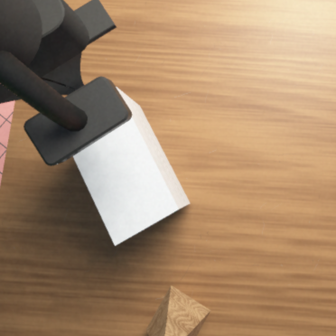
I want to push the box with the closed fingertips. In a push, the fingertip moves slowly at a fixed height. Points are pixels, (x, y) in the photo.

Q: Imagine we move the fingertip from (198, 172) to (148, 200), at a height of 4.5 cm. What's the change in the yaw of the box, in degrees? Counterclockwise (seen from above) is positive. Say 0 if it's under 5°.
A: -34
